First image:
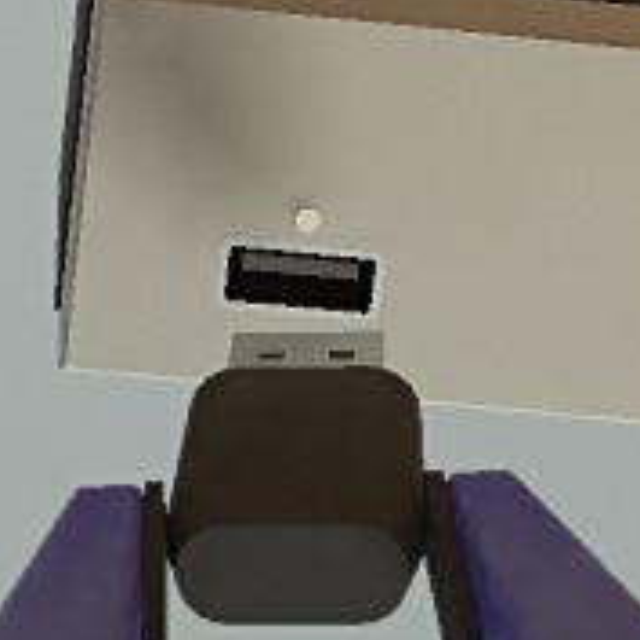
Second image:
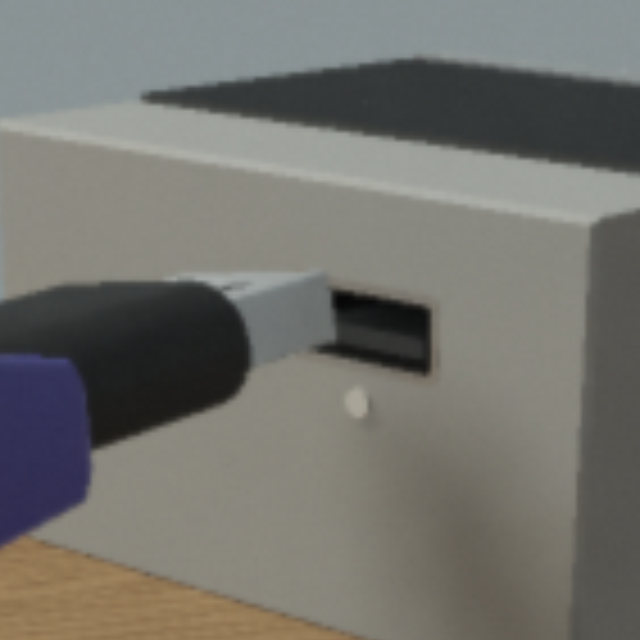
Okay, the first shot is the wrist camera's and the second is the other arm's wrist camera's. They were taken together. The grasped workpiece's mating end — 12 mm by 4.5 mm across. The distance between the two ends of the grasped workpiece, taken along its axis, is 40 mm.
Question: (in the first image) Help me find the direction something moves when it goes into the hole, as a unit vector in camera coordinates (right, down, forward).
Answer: [-0.04, -0.16, 0.99]
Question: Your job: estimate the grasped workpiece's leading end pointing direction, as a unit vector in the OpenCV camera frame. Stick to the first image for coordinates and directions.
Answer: [0.07, -0.13, 0.99]
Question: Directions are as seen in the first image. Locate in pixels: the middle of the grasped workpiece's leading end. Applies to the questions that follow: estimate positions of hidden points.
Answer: (309, 358)
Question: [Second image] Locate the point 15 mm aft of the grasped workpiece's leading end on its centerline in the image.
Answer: (112, 352)
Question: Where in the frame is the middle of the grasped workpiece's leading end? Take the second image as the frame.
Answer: (258, 307)
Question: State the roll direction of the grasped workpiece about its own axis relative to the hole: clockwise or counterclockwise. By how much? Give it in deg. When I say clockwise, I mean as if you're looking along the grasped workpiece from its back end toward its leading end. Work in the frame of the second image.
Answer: counterclockwise, 8.6°
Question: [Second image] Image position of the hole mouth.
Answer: (361, 327)
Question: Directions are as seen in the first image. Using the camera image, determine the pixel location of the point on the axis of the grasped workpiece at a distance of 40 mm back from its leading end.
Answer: (292, 574)
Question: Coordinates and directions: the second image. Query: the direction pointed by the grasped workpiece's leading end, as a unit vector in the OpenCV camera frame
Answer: [0.55, -0.33, 0.77]
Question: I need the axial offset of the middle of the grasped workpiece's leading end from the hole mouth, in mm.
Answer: 10.2 mm
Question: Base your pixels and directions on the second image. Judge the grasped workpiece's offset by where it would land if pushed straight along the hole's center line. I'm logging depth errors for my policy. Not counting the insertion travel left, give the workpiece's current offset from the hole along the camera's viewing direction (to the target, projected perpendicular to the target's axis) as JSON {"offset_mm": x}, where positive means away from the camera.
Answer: {"offset_mm": -0.7}
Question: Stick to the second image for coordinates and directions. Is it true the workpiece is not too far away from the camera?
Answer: Yes
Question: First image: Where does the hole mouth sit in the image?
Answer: (300, 279)
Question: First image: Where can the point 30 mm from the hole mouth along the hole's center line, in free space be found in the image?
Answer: (336, 420)
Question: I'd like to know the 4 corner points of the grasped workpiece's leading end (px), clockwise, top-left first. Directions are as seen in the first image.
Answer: (232, 331), (385, 330), (386, 385), (234, 386)
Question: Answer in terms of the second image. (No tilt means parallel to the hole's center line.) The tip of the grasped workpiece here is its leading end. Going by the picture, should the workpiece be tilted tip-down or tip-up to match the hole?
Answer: tip-down
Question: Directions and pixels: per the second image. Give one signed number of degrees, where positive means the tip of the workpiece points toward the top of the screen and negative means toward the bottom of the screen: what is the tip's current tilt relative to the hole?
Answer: 2.8
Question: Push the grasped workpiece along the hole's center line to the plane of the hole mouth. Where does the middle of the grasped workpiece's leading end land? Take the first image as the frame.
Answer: (298, 314)
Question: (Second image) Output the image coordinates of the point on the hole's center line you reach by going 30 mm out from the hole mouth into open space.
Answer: (35, 408)
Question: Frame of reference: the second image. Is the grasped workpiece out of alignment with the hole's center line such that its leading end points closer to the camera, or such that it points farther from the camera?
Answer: farther
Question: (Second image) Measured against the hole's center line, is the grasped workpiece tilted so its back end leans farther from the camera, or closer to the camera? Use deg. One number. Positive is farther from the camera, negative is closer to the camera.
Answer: -6.2
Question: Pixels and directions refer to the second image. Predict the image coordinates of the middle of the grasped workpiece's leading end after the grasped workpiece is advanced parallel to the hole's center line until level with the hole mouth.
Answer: (360, 284)
